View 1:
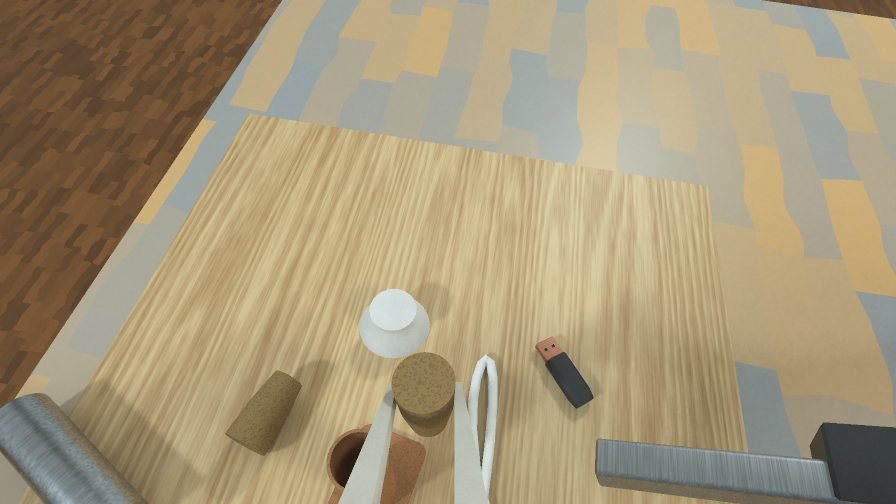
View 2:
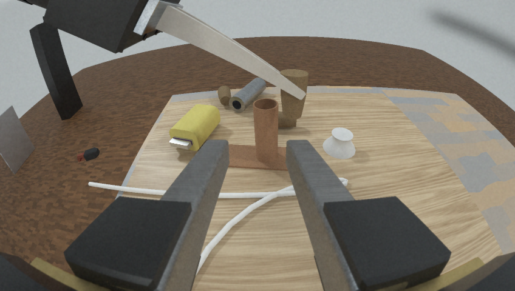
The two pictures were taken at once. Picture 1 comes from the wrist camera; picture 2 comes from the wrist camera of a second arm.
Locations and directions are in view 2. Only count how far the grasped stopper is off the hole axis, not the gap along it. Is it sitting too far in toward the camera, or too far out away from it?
Too far in toward the camera

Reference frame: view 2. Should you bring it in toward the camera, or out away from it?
Out away from it

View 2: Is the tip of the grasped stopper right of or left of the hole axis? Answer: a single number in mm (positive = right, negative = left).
24.7

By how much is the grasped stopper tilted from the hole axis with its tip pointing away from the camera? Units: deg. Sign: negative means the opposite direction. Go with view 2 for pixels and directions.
-4

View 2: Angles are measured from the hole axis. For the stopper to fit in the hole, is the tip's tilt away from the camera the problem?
No
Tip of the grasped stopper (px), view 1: [428, 416]
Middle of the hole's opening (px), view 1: [357, 460]
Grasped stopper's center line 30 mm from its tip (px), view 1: [424, 390]
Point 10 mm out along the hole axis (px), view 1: [355, 454]
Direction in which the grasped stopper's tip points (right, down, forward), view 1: [0.00, 0.59, 0.81]
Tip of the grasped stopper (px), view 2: [292, 114]
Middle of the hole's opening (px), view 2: [265, 103]
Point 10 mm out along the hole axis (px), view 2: [265, 94]
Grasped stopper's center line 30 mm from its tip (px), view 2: [293, 83]
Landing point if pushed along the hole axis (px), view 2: [292, 115]
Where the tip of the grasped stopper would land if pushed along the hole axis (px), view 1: [428, 417]

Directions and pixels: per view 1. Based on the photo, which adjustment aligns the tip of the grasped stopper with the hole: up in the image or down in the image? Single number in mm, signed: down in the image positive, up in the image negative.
17.4

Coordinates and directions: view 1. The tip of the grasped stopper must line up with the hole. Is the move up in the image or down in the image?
Down
